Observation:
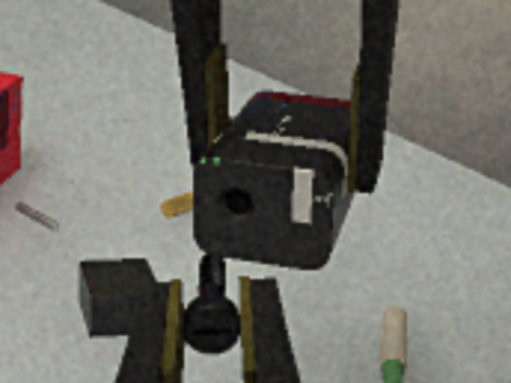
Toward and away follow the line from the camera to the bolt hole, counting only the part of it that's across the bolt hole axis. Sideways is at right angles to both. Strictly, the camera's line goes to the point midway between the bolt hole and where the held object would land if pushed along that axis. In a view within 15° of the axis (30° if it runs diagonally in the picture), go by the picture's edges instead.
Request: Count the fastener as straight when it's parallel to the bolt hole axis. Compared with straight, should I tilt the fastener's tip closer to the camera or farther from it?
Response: Closer to the camera.

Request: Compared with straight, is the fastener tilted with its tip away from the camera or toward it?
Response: It's tilted with its tip away from the camera.

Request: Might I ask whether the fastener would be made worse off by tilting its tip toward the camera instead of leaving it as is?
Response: No

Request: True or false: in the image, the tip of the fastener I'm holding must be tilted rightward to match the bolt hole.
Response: True

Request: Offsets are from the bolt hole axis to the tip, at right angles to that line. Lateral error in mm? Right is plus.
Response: 2.3 mm

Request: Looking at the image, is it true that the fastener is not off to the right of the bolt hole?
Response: No
